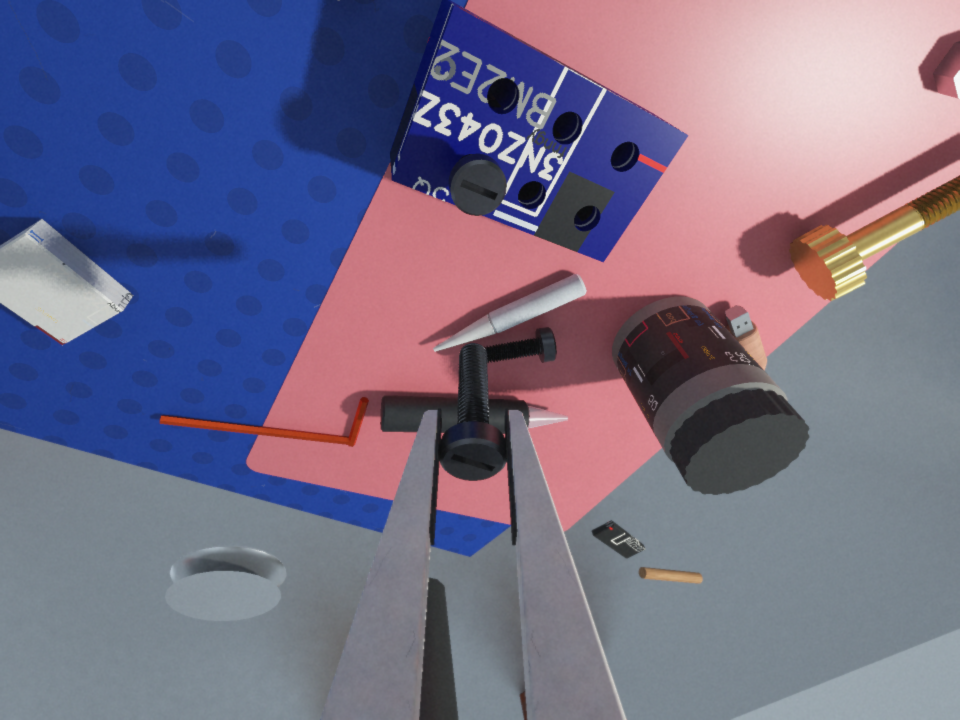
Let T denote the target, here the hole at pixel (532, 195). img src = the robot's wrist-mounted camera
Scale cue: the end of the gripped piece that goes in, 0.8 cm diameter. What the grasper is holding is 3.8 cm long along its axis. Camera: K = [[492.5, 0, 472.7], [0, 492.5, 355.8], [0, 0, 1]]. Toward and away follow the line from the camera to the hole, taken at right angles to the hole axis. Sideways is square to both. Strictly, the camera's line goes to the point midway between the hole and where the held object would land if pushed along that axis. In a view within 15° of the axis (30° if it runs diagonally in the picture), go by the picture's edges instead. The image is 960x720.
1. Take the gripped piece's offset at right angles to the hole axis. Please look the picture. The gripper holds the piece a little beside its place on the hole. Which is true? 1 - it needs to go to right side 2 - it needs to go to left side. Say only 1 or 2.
1

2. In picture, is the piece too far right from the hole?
No

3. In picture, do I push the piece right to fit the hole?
Yes

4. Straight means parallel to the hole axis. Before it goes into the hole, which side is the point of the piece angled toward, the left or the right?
It's angled toward the right.

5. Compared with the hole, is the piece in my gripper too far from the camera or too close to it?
It's too far from the camera.

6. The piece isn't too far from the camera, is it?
Yes, it is.

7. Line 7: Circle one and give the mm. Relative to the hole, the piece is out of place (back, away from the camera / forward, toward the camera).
Back, away from the camera, 19.9 mm
